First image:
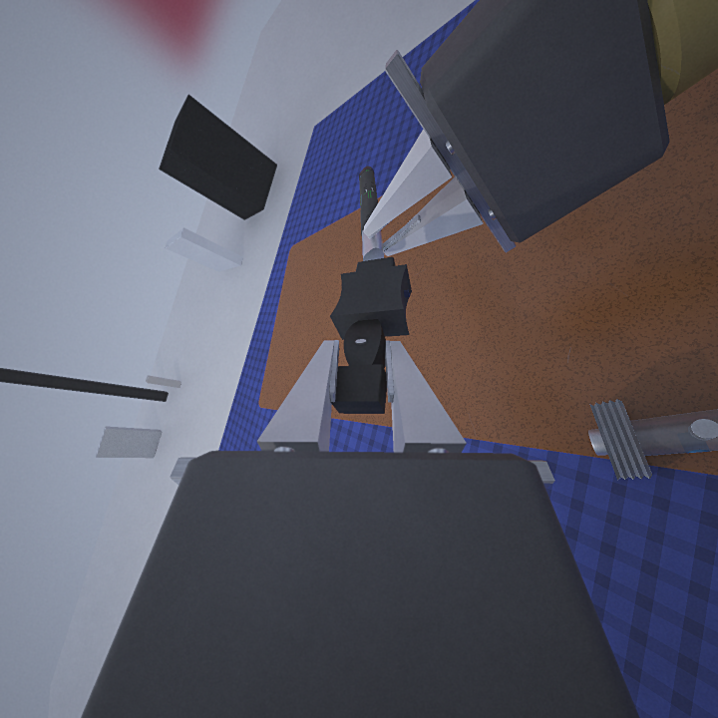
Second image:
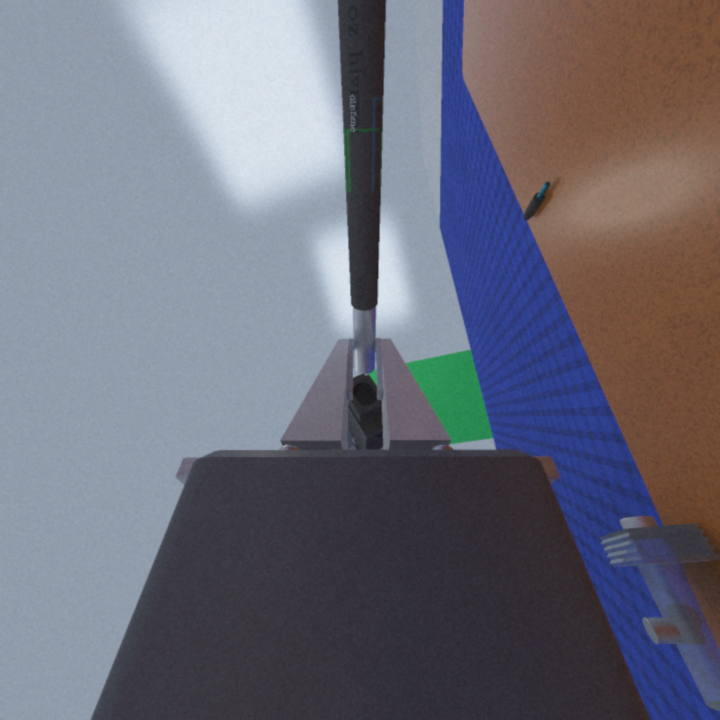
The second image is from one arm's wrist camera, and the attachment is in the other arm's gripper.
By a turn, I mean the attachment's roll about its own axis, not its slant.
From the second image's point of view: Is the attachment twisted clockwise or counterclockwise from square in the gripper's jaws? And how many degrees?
Clockwise, 16 deg
